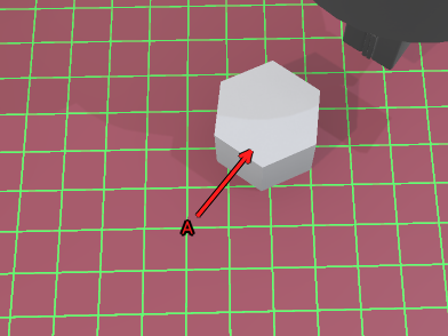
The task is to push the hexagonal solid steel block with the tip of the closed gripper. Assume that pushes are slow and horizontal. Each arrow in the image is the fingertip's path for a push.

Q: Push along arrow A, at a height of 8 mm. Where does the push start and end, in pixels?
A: From [198, 215] to [250, 151]

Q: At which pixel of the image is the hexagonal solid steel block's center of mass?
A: [266, 126]

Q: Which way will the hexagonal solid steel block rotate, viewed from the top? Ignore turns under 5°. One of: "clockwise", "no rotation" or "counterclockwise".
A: no rotation
